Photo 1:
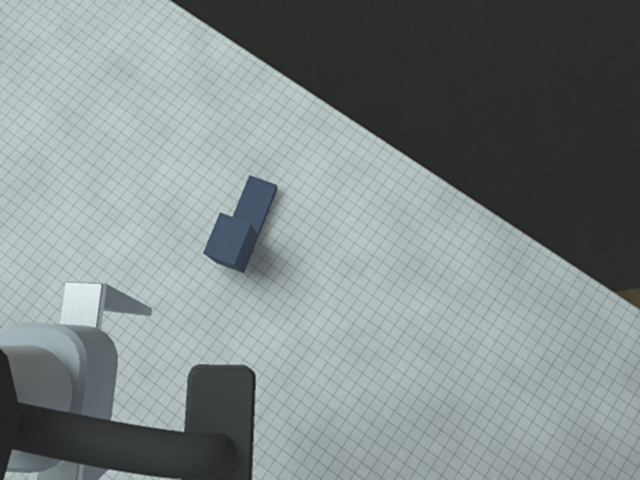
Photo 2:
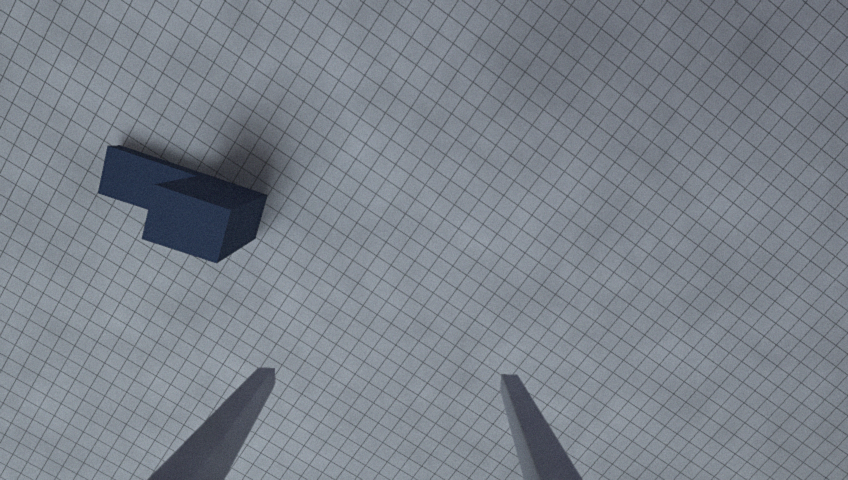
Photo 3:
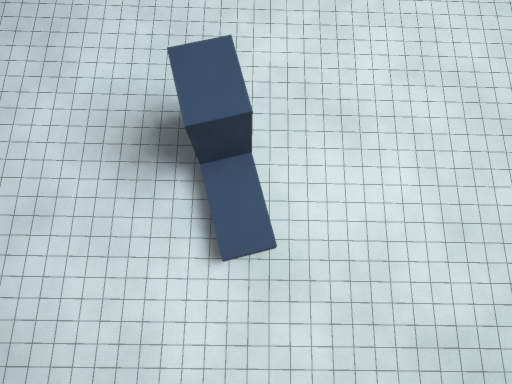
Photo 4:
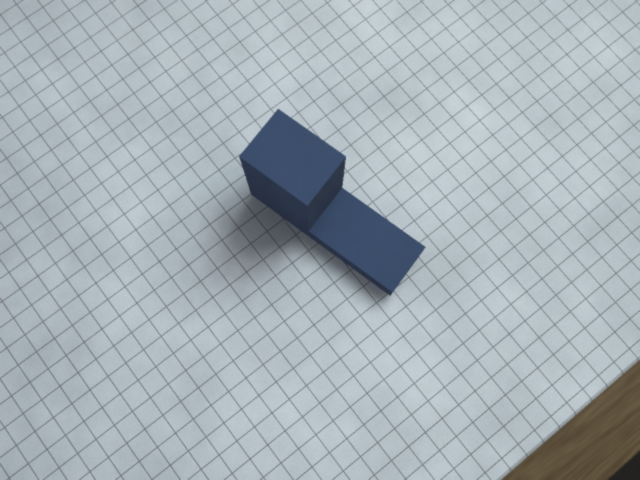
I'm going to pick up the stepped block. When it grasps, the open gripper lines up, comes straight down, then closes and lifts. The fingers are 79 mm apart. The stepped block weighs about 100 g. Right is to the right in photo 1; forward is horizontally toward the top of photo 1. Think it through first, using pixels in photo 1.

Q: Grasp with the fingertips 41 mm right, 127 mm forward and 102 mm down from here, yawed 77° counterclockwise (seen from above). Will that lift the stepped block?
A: Open fingertips: (190, 214) and (270, 236)
Their height above the table: 68 mm
Way in: clear.
Between the pads: nothing. They close 3 mm short of it.
Answer: No.
